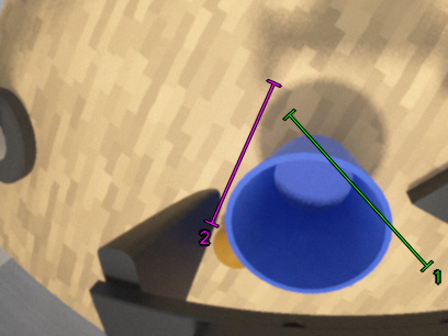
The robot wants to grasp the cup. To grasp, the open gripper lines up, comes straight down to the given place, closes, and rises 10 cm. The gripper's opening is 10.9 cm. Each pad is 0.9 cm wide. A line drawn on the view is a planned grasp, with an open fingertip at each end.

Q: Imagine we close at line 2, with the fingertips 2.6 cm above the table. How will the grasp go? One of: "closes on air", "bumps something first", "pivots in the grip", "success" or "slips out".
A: slips out
